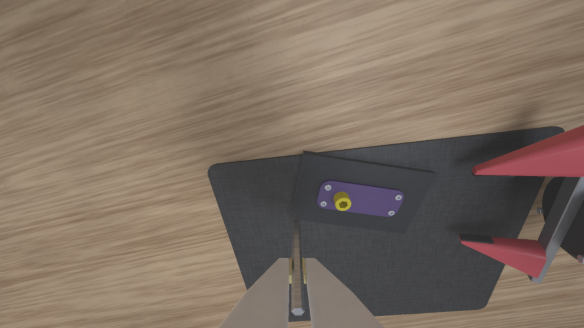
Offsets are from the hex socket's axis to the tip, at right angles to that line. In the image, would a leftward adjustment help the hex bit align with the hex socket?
No
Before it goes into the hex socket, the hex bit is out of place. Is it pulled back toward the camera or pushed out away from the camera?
Pushed out
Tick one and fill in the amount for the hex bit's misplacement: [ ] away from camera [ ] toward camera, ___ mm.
Away from camera, 2.2 mm
